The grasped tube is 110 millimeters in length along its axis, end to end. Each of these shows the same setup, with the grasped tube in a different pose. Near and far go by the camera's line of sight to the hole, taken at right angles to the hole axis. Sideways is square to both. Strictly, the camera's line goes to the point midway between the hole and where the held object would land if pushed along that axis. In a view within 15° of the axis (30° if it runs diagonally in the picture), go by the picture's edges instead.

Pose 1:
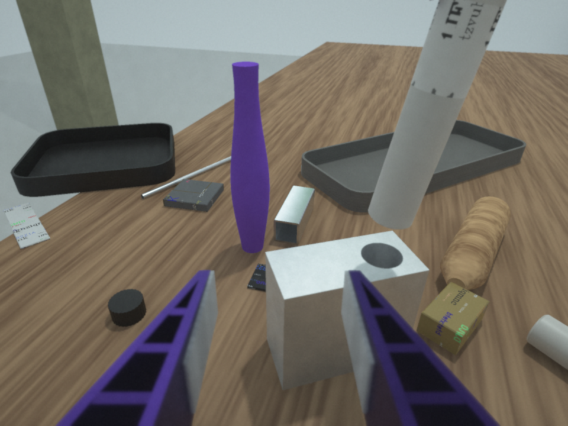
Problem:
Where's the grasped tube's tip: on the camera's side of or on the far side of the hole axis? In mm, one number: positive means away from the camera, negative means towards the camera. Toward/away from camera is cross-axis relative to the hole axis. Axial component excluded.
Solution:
-6.2
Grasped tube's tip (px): (389, 217)
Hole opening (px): (381, 255)
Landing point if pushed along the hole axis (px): (380, 263)

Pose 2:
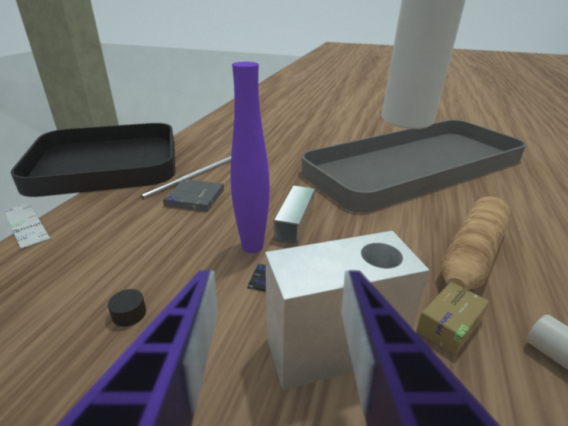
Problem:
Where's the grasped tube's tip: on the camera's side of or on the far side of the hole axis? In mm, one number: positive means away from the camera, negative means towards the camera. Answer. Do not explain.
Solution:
-4.2
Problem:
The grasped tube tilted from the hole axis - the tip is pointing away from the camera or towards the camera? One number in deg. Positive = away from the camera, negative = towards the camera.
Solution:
2
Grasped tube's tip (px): (407, 120)
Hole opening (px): (381, 255)
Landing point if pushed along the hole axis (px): (380, 260)

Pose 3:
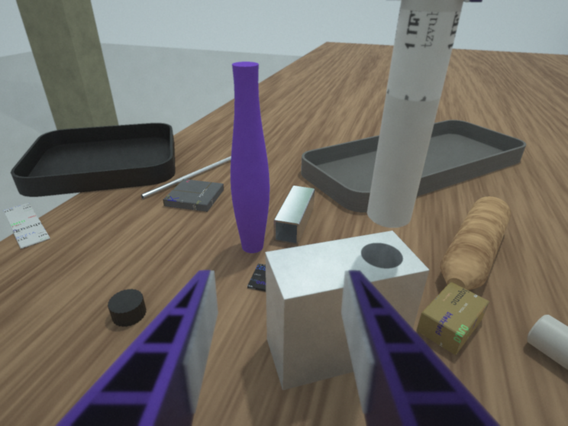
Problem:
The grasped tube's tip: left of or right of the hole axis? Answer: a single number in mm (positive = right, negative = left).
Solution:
-0.2
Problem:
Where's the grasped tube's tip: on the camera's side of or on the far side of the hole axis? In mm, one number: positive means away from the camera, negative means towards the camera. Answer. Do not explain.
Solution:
0.1
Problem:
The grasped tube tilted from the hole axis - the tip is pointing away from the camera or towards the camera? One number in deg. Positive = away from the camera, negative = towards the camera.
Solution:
2
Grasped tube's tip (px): (388, 216)
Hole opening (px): (381, 255)
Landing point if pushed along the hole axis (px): (381, 254)

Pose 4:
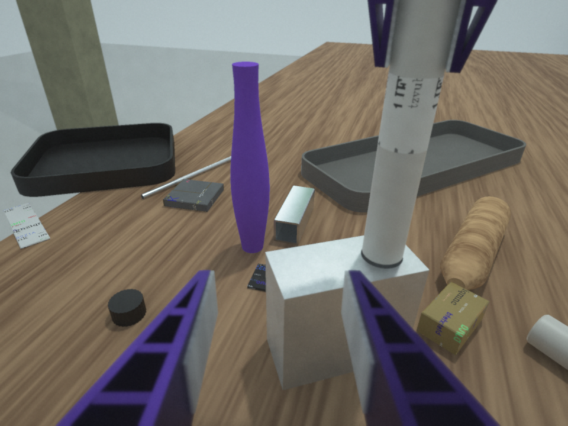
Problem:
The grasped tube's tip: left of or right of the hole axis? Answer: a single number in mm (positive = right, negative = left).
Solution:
0.0
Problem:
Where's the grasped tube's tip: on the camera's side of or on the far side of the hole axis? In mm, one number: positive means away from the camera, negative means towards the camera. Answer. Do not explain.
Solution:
0.0
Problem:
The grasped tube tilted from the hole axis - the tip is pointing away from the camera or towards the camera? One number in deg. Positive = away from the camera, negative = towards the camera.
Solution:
0
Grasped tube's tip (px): (382, 253)
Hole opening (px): (381, 255)
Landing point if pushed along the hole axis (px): (381, 255)

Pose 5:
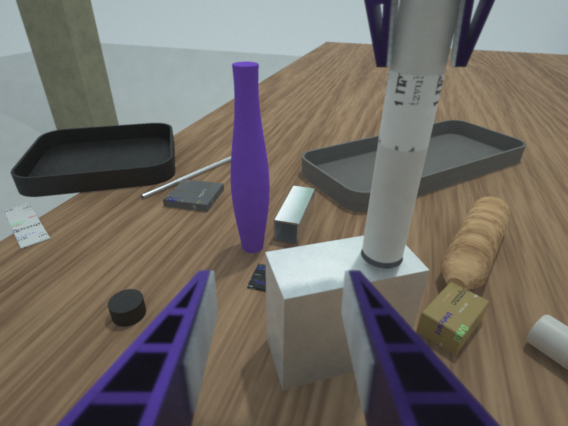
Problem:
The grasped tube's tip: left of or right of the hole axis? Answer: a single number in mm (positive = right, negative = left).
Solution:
0.0
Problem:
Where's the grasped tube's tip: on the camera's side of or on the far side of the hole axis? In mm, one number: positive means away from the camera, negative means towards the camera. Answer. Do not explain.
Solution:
0.0
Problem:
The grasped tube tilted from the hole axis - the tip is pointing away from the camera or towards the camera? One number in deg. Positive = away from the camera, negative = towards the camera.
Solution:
0
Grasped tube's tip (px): (382, 251)
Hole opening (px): (381, 255)
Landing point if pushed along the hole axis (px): (381, 255)

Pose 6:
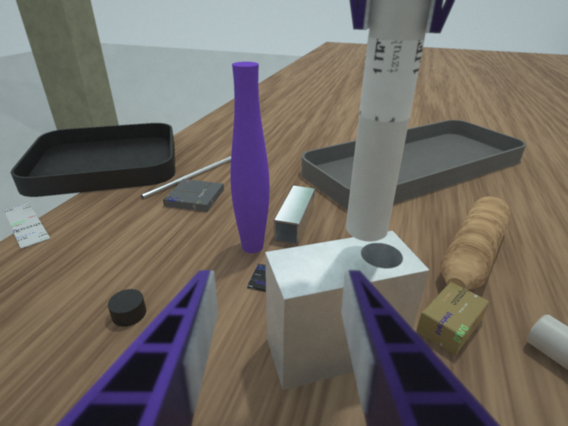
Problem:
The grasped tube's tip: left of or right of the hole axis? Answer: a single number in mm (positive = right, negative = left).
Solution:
-8.8
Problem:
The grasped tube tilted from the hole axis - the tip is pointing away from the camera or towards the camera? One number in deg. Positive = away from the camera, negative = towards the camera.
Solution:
0
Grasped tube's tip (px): (366, 230)
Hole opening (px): (381, 255)
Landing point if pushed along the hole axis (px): (363, 252)

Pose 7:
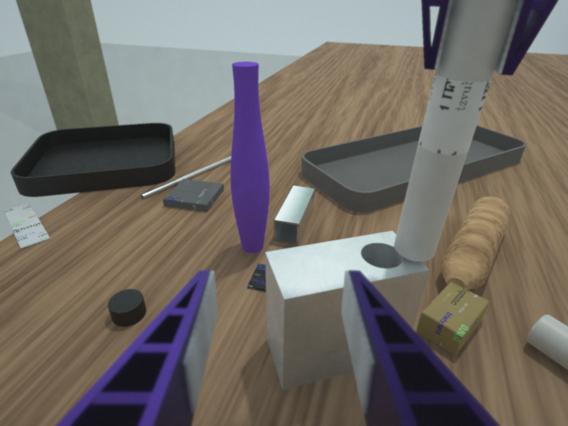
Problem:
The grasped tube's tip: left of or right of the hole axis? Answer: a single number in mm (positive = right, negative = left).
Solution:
13.9
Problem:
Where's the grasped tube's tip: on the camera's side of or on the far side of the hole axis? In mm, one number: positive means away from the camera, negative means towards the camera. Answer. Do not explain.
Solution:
9.3
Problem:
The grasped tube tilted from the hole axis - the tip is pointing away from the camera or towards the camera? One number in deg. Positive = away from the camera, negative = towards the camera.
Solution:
2
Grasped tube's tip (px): (413, 249)
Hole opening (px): (381, 255)
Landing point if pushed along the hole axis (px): (413, 250)

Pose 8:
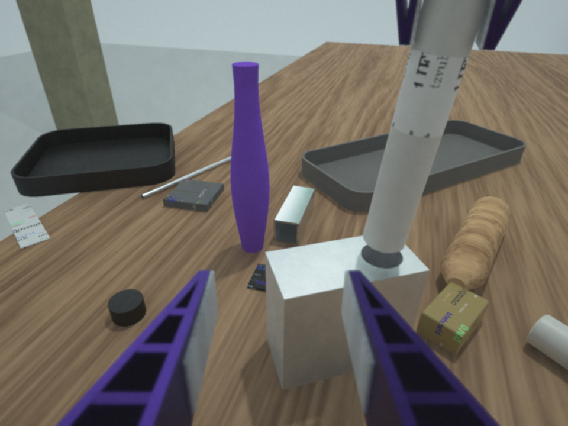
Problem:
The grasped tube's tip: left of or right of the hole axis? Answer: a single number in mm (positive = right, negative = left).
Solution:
-0.5
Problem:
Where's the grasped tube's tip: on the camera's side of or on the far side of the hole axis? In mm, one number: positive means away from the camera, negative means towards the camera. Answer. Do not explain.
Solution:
-1.9
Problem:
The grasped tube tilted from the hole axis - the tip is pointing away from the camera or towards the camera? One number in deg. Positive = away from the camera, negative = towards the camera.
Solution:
0
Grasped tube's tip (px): (383, 241)
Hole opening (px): (381, 255)
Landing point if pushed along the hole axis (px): (380, 257)
